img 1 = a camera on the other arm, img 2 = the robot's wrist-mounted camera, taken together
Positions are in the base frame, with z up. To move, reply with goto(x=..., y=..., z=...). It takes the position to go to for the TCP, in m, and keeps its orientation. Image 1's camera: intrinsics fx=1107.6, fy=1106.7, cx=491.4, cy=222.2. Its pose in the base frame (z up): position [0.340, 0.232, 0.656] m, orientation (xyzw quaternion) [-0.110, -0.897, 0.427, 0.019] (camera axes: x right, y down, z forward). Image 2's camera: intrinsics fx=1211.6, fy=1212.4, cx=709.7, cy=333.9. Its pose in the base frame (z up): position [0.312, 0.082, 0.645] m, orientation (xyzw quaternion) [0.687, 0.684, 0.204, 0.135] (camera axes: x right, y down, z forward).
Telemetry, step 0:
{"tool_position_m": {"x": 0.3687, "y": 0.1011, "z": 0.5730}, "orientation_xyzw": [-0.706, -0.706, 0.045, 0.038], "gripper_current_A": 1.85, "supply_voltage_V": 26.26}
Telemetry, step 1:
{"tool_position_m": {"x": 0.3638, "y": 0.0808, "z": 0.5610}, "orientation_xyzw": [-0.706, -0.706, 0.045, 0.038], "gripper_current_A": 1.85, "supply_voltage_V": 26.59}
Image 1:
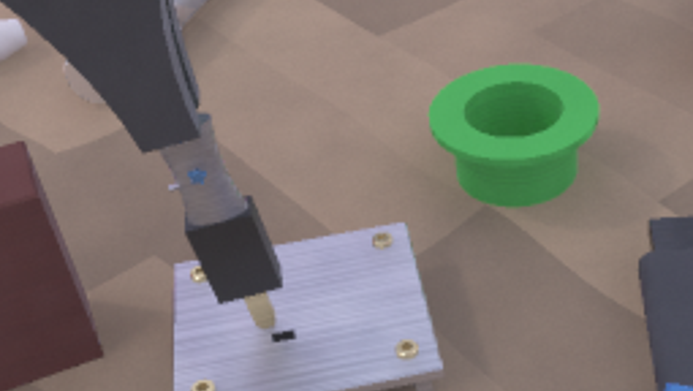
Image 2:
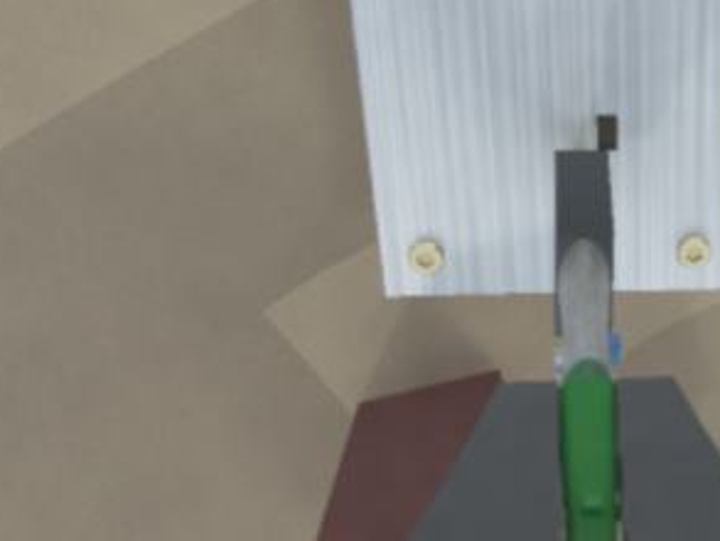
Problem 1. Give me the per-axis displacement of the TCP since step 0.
{"x": -0.0049, "y": -0.0203, "z": -0.0120}
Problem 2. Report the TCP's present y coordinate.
0.0808 m
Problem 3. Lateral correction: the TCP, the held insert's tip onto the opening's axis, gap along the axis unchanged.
goto(x=0.3614, y=0.0839, z=0.5610)
